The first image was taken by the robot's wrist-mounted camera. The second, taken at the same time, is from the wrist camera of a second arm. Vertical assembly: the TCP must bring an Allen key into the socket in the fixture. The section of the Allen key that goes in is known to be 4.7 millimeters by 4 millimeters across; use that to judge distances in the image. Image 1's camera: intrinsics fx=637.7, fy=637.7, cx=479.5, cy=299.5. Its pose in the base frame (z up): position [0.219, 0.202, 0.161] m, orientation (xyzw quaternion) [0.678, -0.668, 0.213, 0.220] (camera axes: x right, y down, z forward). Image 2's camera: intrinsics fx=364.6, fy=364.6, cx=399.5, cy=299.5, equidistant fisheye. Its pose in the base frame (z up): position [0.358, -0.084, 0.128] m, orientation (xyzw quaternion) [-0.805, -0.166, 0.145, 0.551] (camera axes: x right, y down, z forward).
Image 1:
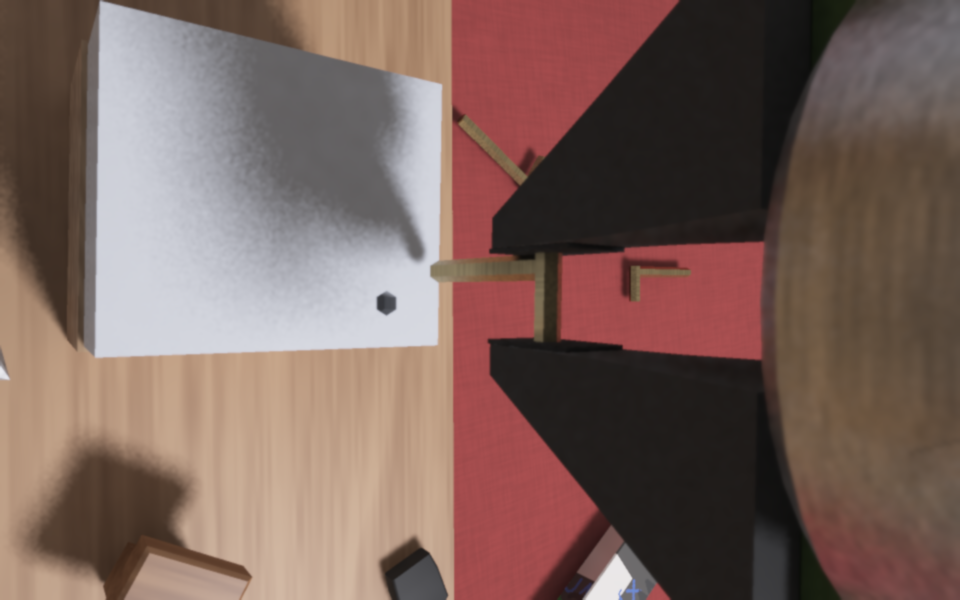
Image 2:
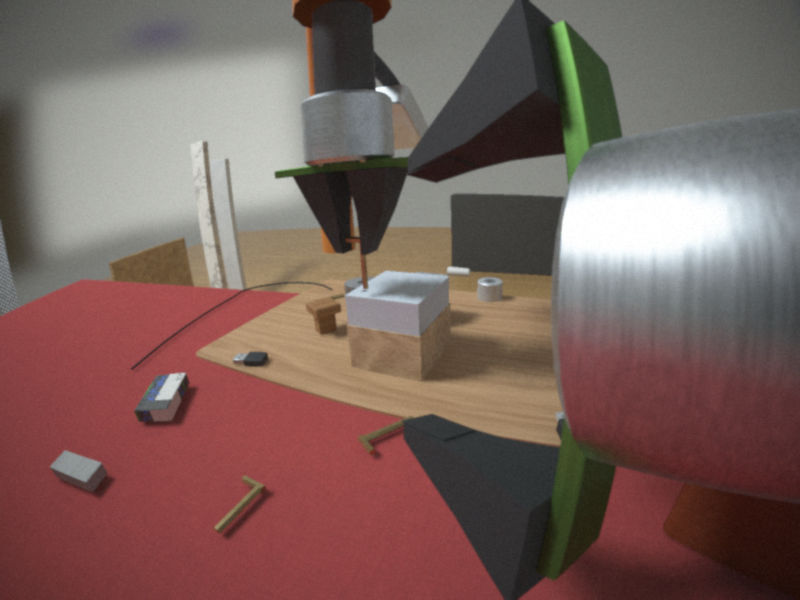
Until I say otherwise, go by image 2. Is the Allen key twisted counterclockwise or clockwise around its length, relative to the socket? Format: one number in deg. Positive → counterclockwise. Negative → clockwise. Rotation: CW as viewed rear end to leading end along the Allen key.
0.0

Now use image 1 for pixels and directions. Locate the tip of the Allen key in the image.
(437, 271)

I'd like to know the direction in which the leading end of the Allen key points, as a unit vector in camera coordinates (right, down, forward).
[-0.58, -0.02, 0.81]

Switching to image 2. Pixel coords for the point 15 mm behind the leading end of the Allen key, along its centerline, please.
(364, 268)

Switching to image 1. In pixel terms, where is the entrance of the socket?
(386, 303)

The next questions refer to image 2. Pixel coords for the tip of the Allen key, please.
(365, 288)

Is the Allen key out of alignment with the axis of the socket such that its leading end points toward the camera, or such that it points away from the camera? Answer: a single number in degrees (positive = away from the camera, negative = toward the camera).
-0.1

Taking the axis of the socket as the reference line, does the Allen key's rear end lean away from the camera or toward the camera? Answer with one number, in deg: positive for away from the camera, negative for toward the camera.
0.1

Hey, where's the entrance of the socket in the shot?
(364, 290)

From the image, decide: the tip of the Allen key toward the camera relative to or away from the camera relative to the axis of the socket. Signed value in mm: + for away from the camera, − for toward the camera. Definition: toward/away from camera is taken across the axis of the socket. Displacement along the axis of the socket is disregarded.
-11.5

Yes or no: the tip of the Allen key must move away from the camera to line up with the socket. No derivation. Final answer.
Yes

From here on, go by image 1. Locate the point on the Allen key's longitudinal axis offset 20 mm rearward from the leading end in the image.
(492, 269)

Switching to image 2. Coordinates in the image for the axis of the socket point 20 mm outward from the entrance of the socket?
(362, 265)

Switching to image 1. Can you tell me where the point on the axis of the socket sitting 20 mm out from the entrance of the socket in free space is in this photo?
(435, 305)

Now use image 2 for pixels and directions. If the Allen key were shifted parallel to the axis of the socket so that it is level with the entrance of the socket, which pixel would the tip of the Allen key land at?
(366, 295)

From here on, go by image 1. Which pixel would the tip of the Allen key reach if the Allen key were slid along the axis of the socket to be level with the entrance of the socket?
(424, 272)

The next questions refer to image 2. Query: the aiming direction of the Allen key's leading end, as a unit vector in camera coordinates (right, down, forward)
[0.05, 0.94, 0.35]

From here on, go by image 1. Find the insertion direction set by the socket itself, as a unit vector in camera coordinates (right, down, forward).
[-0.58, -0.01, 0.81]

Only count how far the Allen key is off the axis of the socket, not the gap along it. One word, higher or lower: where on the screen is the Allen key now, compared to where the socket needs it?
higher
